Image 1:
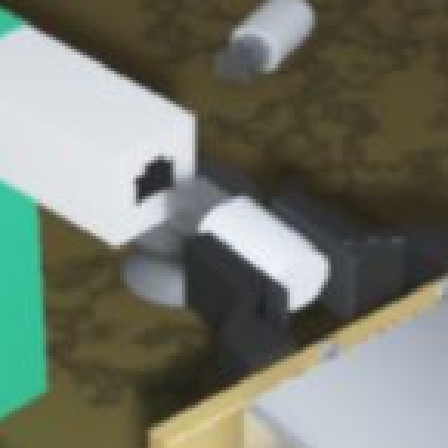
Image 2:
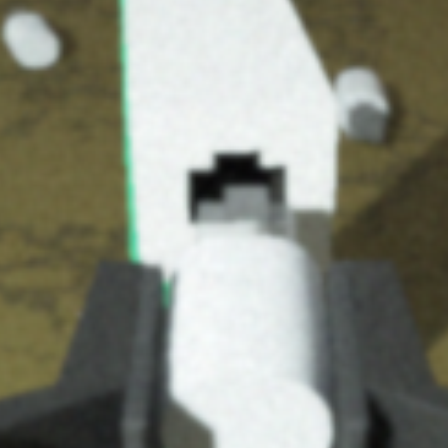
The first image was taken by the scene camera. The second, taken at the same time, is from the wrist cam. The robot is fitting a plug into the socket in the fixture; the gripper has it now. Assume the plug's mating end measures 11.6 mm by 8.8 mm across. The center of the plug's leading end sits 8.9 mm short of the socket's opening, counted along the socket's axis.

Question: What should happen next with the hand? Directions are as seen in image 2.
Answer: Tilt the plug's tail end 7 degrees right, pivoting on its tip. Then push it straight in.
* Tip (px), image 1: (182, 196)
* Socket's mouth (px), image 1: (154, 181)
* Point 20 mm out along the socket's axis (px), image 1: (217, 216)
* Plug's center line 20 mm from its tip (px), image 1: (239, 238)
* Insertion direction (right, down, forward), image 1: [-0.78, -0.45, 0.44]
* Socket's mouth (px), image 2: (237, 194)
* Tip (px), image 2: (246, 226)
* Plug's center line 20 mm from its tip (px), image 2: (246, 315)
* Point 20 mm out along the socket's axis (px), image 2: (255, 270)
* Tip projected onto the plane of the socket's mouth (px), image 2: (238, 194)
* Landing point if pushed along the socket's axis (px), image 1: (154, 180)
